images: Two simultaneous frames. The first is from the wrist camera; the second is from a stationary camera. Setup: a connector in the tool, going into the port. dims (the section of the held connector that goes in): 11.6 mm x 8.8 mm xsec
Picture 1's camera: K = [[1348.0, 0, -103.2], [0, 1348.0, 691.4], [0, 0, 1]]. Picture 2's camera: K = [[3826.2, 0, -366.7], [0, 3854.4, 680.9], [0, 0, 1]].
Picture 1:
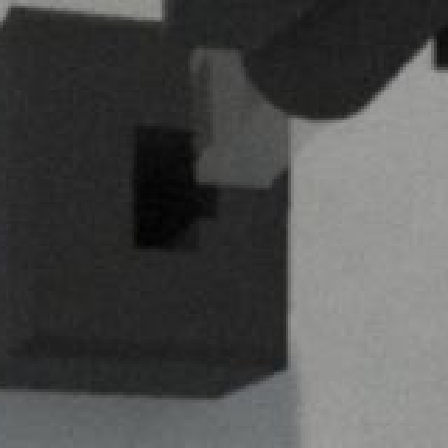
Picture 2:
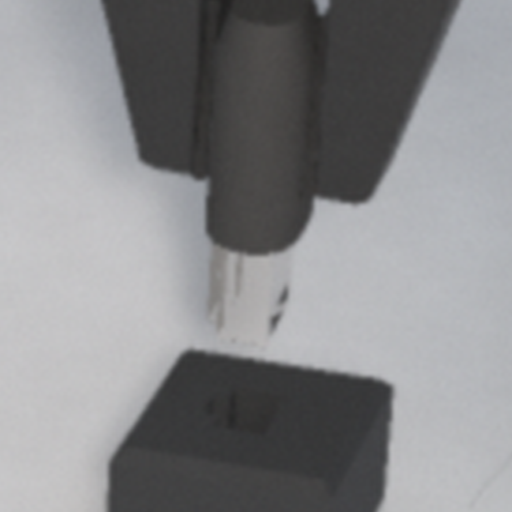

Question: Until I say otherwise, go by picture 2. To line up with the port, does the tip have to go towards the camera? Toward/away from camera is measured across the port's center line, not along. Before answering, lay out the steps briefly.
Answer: Picture 2: tip at [253, 320], port at [249, 410]
Picture 1: tip at [228, 123], port at [166, 188]
Let g be the gap along the axis, d the offset away from picture 2's camera, and s the offset to the right in picture 2
s ≈ -0.3 mm
In picture 2 it looks 11.6 mm out along the axis: 0.89 g + 0.46 d = 11.6
In picture 1 it looks -0.9 mm across the axis (down is positive): 0.89 d - 0.46 s = -0.9
Solving: g = 13.6 mm, d = -1.2 mm
=> No
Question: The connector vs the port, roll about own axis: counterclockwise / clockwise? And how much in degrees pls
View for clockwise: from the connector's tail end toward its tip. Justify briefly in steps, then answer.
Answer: Across its tip, its midline runs from [220, 314] to [286, 326]
Matched to the port, that would run from [220, 314] to [286, 326]
So it's rolled about 0°
=> 0°
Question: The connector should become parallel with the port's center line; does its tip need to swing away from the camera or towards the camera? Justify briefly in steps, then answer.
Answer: Tip at [253, 320]
30 mm back along its center line: [265, 119]
If it were straight, that would be at [266, 103]
The difference has a component of 13.5 px towards the camera
At about 3.14 px/mm, that's 13.5 / 3.14 = 4.3 mm
Its tail end leans asin(4.3 / 30) = 8° that way, so its tip points away from the camera
=> Towards
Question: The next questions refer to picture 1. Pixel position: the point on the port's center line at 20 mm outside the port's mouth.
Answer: [261, 108]
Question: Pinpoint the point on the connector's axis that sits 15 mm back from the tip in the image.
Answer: [307, 22]
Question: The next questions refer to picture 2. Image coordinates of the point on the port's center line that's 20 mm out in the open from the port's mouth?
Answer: [258, 271]
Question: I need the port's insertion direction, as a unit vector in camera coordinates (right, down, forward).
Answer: [0.03, 0.85, 0.52]
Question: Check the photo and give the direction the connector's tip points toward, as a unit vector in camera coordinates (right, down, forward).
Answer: [0.05, 0.77, 0.63]
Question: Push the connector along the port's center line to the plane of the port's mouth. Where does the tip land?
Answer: [247, 414]
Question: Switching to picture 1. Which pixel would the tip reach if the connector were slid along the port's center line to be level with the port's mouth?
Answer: [166, 176]
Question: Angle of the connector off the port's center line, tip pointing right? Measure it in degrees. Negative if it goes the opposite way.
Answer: 2
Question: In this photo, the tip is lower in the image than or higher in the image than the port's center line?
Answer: Higher
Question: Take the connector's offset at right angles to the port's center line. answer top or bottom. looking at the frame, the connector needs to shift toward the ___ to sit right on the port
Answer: bottom
